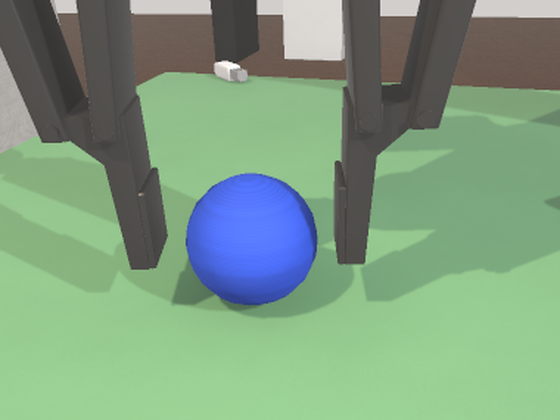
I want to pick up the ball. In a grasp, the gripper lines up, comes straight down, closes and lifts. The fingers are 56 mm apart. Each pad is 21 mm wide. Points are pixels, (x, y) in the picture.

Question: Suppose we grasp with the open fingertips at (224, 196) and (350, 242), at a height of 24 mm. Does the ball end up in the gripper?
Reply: Yes
